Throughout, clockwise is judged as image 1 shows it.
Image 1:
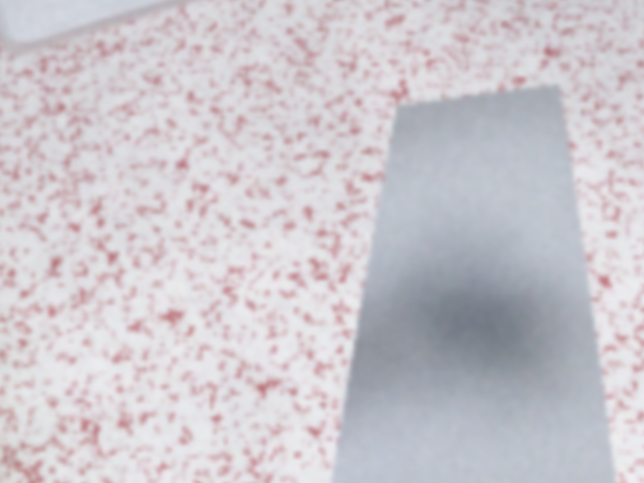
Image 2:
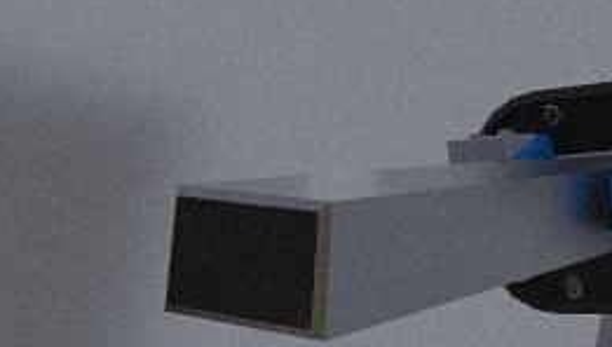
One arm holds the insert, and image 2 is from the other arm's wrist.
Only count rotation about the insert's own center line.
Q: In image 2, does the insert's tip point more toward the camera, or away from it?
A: toward
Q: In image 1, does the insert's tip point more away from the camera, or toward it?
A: away
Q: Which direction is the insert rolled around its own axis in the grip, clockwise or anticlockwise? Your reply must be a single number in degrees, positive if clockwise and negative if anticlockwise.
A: -8
